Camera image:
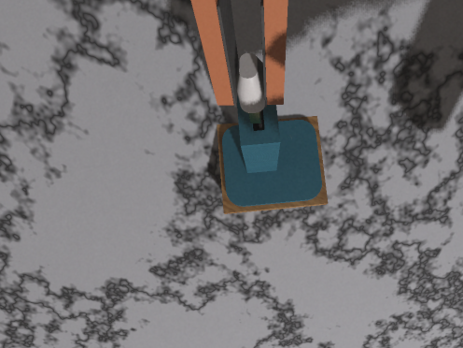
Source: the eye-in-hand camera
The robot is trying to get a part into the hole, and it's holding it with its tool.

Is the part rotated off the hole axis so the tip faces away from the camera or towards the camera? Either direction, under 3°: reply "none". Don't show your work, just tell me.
Towards
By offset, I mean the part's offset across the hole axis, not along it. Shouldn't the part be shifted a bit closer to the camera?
Yes
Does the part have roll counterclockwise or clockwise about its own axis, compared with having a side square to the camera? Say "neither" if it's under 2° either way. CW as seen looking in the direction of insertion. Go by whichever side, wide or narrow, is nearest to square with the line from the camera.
Clockwise
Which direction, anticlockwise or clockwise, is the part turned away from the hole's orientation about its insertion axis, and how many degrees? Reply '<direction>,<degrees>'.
clockwise,6
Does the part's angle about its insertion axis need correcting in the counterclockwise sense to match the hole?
Yes.
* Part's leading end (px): (256, 111)
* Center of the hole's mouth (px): (257, 117)
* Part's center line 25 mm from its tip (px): (249, 74)
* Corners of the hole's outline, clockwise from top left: (250, 104), (262, 103), (264, 130), (253, 131)
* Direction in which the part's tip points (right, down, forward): [0.05, 0.20, 0.98]
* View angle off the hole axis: 25°
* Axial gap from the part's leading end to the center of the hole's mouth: 3 mm
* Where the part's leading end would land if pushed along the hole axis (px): (256, 114)
